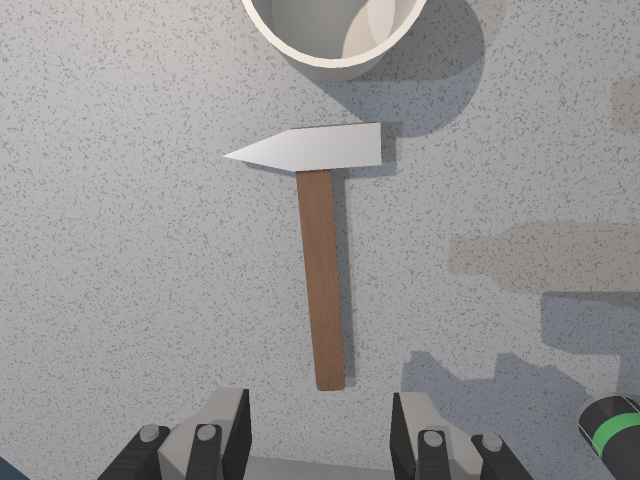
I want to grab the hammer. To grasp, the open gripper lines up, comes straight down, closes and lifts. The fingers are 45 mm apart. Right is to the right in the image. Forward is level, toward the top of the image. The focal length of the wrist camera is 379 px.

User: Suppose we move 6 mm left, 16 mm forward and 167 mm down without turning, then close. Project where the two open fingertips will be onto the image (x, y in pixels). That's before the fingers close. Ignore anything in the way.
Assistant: [287, 222] and [349, 223]

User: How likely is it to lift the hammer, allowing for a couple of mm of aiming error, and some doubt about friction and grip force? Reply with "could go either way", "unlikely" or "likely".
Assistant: likely

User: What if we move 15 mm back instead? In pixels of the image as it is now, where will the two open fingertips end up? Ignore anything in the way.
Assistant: [253, 451] and [388, 455]

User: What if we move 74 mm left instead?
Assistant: [26, 410] and [162, 414]

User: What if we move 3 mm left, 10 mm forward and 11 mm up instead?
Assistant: [231, 416] and [389, 420]
